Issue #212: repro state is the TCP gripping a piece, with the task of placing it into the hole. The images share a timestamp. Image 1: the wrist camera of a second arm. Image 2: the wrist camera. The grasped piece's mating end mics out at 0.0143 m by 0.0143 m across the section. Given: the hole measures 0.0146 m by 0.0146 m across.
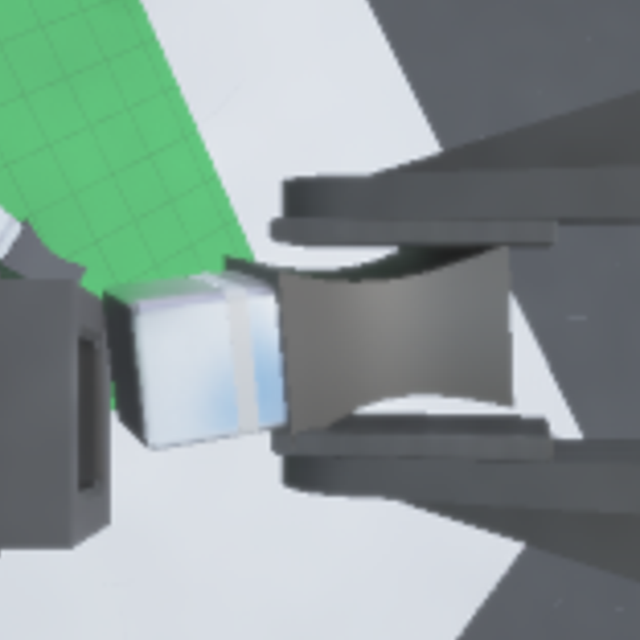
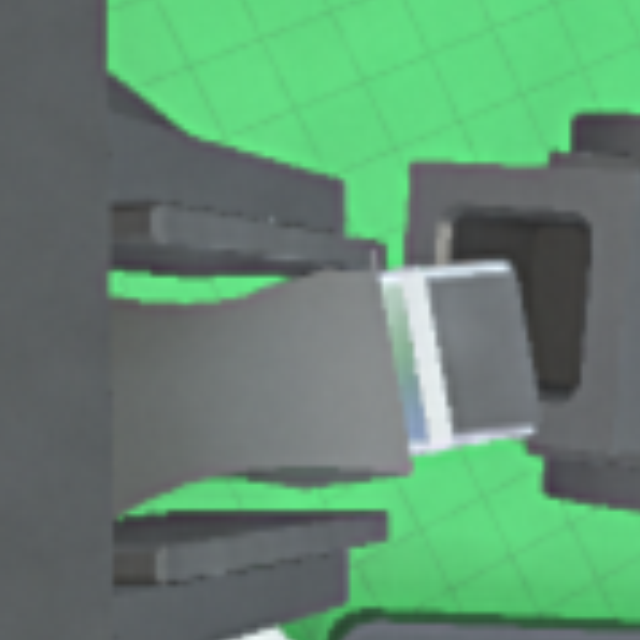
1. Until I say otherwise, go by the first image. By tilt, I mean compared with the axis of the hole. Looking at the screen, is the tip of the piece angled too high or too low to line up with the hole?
Too low

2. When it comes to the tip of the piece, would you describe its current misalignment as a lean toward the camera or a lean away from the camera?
Toward

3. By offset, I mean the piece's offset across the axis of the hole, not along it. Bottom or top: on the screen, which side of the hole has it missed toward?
top
